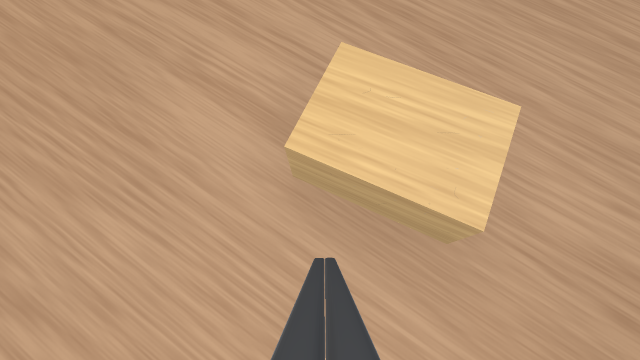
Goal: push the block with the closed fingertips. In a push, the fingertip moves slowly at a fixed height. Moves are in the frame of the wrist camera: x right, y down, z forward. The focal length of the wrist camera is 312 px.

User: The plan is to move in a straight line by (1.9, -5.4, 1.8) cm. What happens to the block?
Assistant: It slides, and turns clockwise by about 25° (seen from above).

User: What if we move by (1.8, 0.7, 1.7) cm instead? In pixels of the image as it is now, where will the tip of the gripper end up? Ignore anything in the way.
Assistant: (368, 271)

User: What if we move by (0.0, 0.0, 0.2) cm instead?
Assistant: (324, 262)
